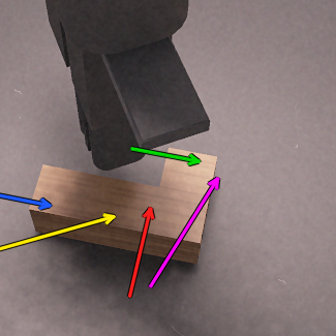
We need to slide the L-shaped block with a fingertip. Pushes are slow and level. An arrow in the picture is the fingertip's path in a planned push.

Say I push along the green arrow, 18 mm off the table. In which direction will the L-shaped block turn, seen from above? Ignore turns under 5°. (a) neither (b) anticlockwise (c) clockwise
c
